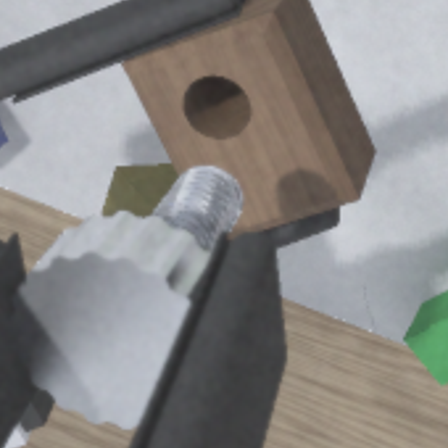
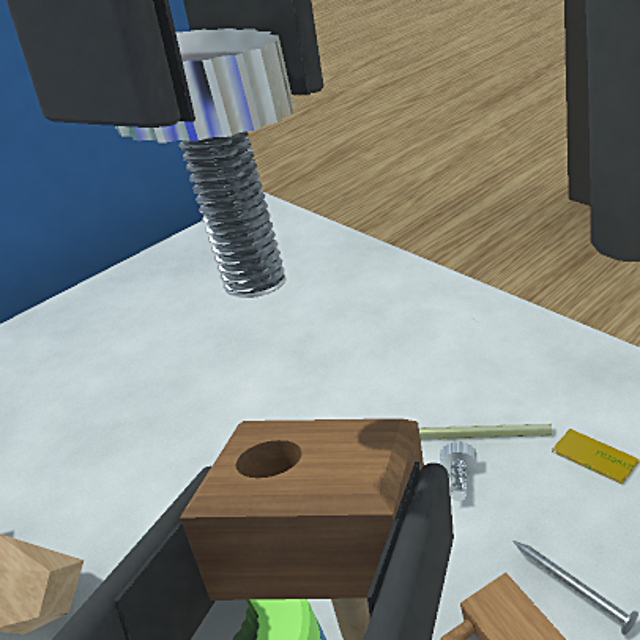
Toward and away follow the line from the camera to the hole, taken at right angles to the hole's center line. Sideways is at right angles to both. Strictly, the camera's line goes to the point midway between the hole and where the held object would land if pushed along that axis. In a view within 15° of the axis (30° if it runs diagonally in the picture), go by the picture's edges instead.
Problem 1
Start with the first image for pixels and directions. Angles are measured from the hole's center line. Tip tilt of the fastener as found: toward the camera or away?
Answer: As found, the tip is tilted 2° toward the camera.
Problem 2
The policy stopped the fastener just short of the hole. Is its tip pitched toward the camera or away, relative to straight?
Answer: Its tip is pitched toward the camera.
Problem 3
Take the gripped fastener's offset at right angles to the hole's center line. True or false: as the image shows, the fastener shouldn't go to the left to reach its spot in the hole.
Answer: False
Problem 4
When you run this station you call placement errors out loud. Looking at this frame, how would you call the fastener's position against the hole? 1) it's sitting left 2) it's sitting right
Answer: 2
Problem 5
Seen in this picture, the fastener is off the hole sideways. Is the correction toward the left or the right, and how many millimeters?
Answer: Toward the left, 4.7 mm
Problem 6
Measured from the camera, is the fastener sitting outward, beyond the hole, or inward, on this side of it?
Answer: Inward
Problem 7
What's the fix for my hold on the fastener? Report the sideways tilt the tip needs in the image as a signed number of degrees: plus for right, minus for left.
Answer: -3°
